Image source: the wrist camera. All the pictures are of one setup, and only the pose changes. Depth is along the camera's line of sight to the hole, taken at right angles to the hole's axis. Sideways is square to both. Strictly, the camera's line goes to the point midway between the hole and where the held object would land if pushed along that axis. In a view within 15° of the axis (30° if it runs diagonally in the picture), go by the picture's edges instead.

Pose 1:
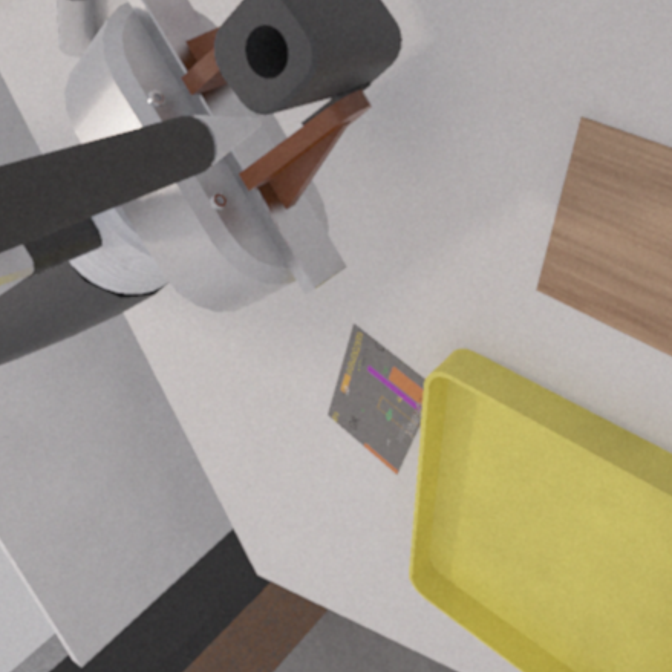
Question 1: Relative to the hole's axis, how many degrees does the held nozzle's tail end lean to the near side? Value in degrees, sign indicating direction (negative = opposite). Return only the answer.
+2.6
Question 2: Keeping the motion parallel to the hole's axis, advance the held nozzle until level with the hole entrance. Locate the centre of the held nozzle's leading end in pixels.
[280, 116]

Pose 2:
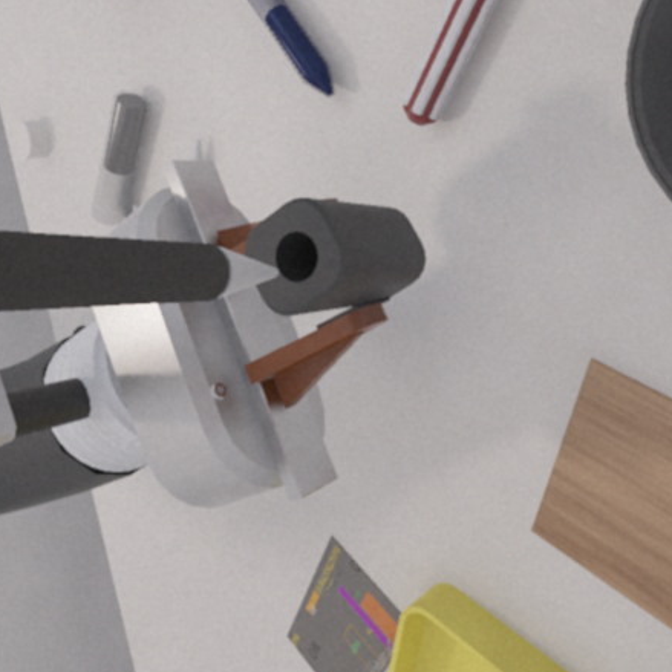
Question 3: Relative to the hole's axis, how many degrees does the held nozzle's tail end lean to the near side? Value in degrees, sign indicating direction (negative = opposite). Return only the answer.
+1.8
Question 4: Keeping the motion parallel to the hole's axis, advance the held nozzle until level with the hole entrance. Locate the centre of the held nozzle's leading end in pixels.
[287, 271]

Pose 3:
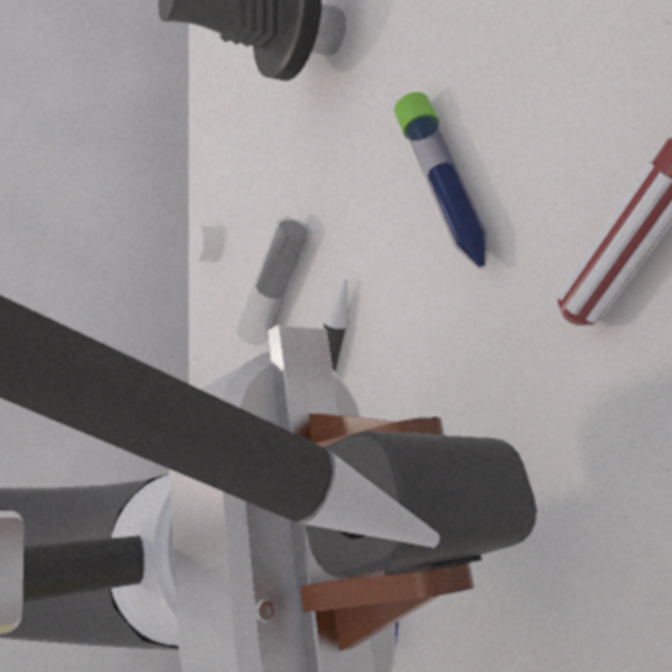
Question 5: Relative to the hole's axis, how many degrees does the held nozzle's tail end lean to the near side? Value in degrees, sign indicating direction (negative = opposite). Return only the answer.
-15.5
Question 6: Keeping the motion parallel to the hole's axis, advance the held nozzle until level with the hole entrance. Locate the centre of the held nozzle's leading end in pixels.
[450, 538]

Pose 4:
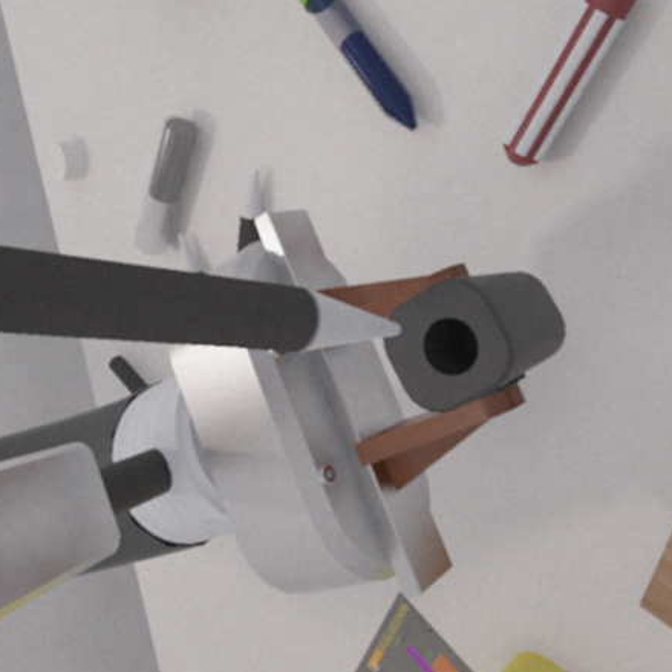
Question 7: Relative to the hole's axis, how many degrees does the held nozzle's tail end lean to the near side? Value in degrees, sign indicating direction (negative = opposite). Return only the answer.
-17.6
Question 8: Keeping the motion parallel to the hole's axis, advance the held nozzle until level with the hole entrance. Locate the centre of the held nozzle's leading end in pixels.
[413, 325]

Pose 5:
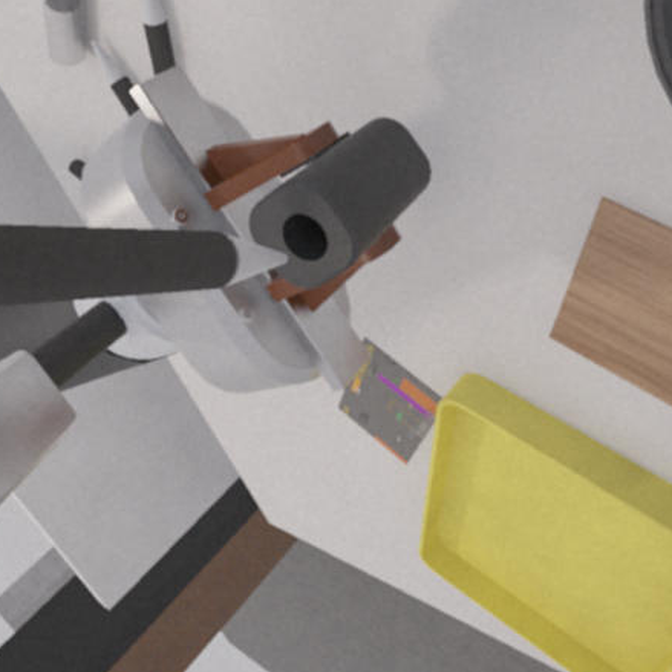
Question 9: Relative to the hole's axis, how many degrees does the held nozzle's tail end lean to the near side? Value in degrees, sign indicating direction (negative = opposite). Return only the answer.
+14.8
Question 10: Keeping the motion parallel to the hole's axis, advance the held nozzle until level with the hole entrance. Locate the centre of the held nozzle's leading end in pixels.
[292, 250]

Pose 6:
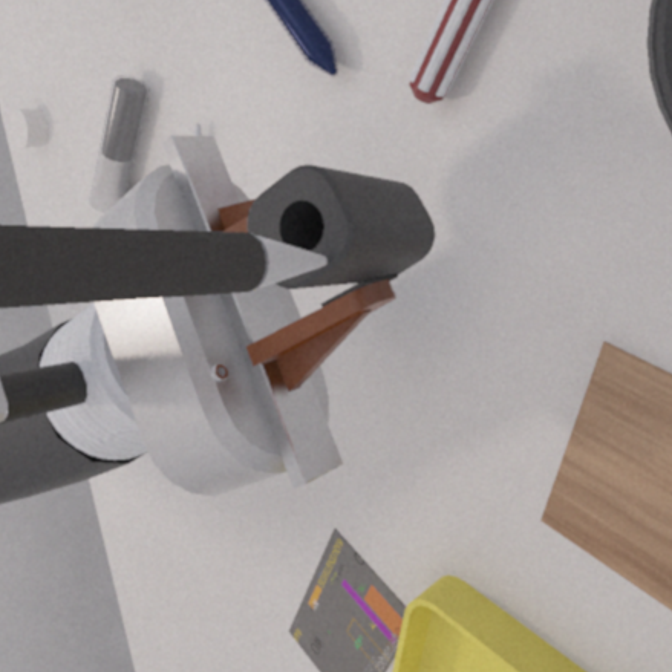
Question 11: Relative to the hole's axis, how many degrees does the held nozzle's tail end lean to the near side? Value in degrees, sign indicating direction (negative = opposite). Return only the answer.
-7.0
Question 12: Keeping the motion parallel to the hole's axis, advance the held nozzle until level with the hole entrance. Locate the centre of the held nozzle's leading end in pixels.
[323, 260]

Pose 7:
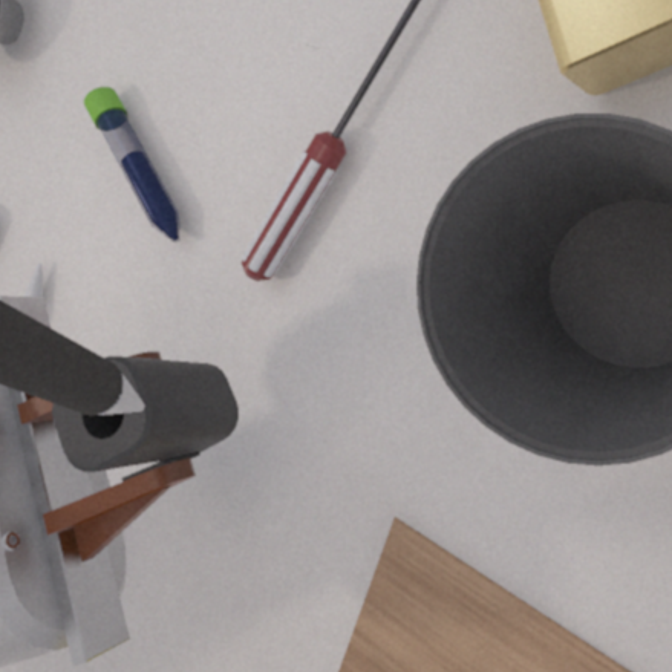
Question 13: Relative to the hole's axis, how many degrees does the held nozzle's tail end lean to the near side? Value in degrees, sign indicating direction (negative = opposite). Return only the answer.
+12.5
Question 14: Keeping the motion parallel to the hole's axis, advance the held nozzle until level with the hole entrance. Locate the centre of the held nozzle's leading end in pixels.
[141, 406]

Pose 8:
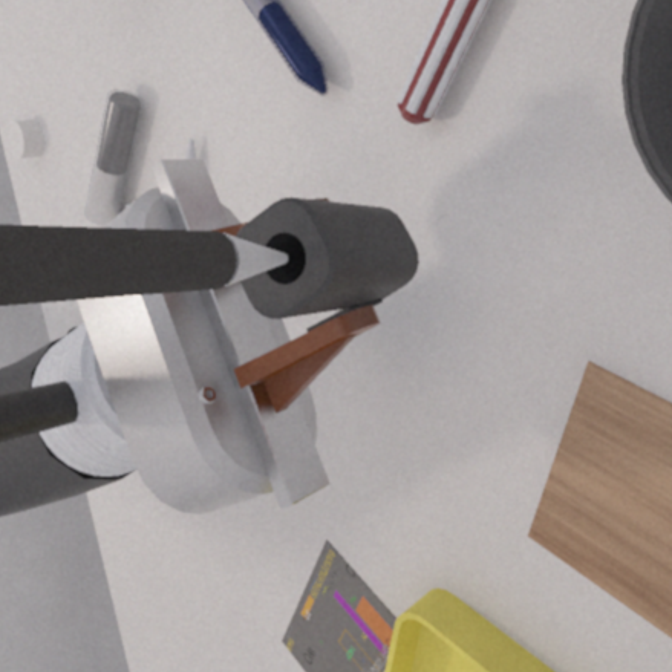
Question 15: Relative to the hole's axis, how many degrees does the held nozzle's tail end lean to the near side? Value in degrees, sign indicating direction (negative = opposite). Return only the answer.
0.0
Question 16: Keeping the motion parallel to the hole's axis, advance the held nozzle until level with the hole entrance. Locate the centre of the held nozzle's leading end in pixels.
[284, 258]
